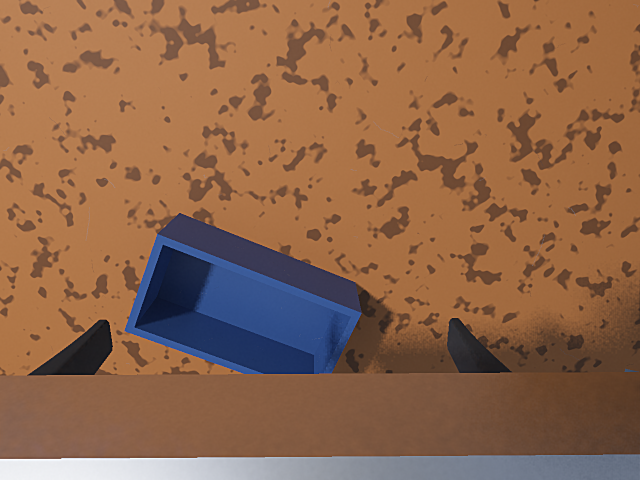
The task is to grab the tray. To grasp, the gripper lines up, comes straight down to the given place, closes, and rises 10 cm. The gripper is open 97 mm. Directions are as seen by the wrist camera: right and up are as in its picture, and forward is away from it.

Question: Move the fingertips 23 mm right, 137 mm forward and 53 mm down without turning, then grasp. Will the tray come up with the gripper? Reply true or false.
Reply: false
